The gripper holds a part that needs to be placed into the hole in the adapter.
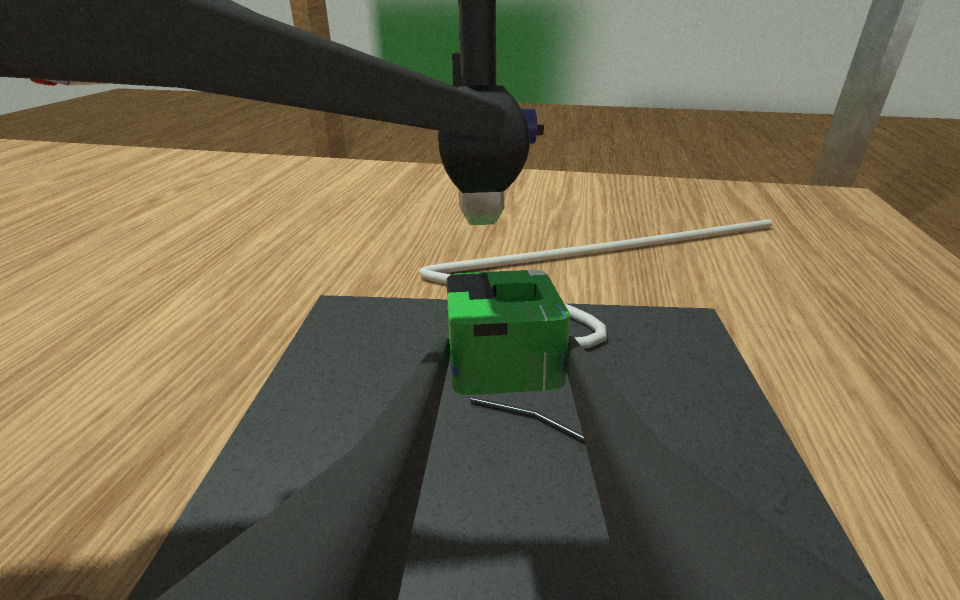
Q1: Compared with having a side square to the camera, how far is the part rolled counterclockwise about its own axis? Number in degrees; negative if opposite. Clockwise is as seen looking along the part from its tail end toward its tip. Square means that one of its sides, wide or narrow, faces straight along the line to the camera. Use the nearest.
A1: 4.5

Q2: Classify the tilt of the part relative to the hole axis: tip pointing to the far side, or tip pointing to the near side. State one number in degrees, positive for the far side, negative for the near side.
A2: -4.5

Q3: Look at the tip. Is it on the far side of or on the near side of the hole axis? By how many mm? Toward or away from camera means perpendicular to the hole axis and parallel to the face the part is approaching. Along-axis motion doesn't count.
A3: 1.7 mm to the far side
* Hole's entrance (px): (516, 292)
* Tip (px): (481, 222)
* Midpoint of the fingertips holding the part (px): (495, 118)

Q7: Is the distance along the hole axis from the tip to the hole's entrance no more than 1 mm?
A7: No
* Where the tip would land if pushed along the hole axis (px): (482, 289)
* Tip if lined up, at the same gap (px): (517, 223)
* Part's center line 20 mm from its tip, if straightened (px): (480, 139)
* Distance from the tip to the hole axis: 9.1 mm
